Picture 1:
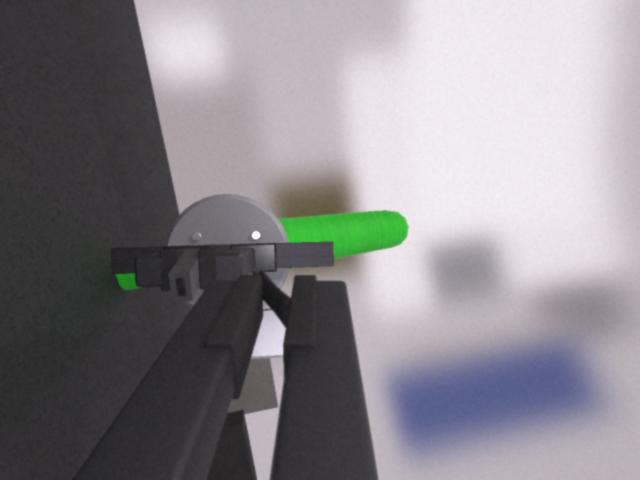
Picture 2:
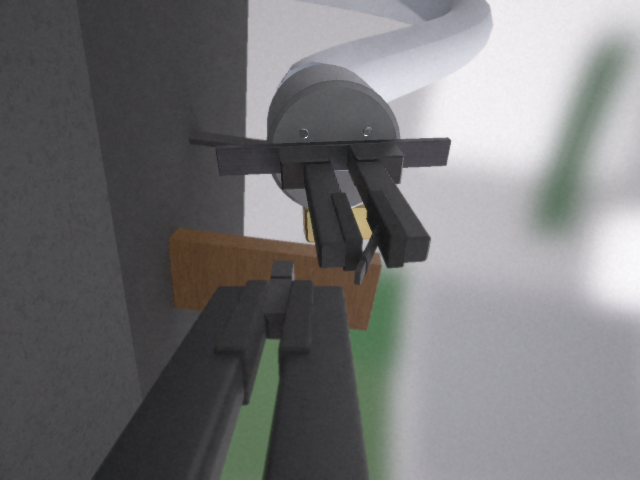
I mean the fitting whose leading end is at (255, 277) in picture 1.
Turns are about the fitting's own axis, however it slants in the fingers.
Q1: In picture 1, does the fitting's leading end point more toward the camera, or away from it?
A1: Away
